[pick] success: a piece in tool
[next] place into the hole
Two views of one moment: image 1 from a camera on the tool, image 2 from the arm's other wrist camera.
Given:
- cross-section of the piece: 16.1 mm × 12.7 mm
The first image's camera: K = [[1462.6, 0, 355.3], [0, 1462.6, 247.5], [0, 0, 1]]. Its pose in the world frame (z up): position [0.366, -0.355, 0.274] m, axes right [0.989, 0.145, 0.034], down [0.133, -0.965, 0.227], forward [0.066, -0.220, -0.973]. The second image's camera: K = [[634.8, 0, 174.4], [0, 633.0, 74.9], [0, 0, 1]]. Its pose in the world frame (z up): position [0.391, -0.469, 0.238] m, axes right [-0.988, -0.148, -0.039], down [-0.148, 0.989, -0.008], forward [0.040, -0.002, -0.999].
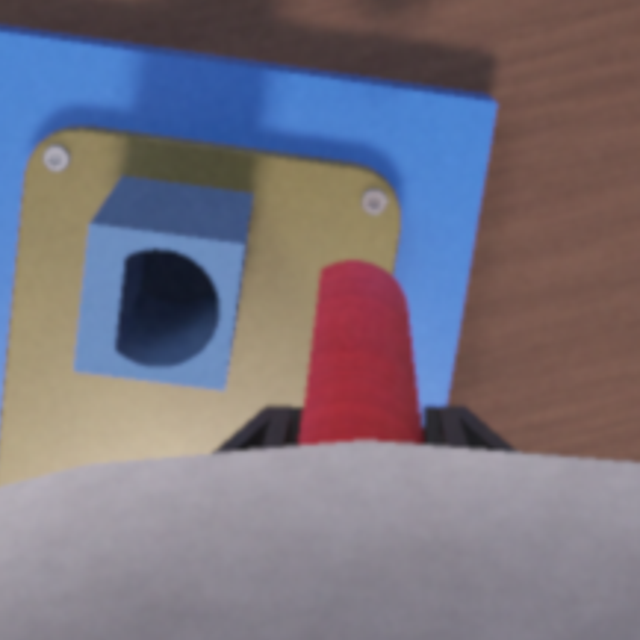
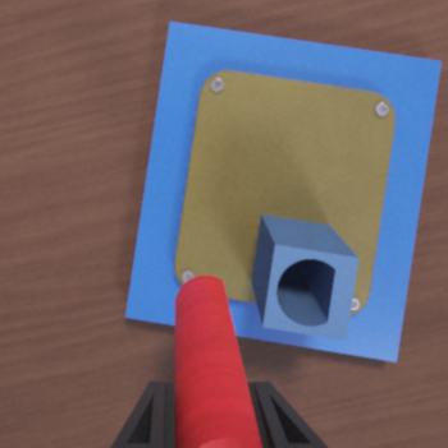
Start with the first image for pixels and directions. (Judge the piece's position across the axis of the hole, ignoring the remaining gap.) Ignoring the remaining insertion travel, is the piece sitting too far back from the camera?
No.
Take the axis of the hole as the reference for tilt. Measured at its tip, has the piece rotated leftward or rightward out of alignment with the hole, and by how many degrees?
Rightward, 2°
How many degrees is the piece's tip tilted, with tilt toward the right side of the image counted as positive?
2°
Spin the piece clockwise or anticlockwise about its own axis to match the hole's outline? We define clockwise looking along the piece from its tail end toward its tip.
clockwise
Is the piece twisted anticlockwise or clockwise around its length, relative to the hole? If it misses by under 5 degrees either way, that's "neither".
anticlockwise
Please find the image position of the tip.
[352, 314]
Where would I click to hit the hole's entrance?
[158, 308]
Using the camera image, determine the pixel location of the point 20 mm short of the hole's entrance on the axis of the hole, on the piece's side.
[143, 348]
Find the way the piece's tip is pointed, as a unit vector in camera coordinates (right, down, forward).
[0.01, -0.22, 0.98]
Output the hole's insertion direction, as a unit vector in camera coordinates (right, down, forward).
[-0.03, -0.23, 0.97]
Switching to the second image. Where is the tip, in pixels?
[205, 305]
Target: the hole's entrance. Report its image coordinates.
[310, 292]
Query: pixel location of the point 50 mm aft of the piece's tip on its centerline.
[218, 405]
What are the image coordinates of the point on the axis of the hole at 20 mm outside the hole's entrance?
[325, 320]
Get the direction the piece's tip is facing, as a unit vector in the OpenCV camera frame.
[0.00, 0.00, 1.00]
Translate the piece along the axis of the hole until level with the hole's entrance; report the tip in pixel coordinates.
[205, 295]
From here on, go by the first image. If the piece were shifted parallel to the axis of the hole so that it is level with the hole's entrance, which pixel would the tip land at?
[351, 299]
